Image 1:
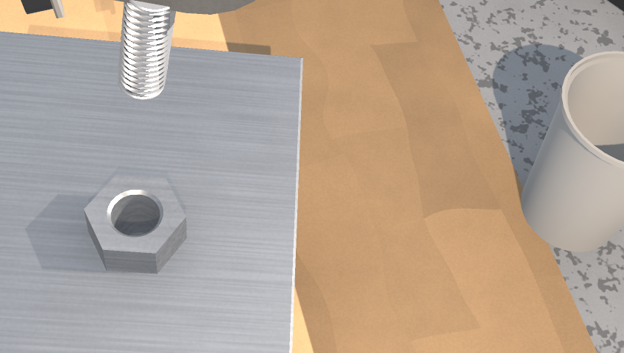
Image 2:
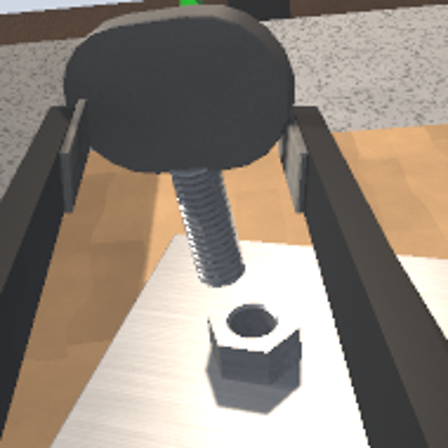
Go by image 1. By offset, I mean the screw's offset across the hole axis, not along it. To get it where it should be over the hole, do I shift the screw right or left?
left

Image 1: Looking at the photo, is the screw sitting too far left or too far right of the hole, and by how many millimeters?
Too far right, 4.0 mm

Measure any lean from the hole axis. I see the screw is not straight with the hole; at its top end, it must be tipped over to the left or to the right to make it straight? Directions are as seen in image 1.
It must be tipped to the left.

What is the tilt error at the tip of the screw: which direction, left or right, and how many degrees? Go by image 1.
Left, 7.4°

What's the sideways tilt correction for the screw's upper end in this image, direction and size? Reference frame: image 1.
Left, 7.4°

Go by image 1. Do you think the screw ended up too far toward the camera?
No
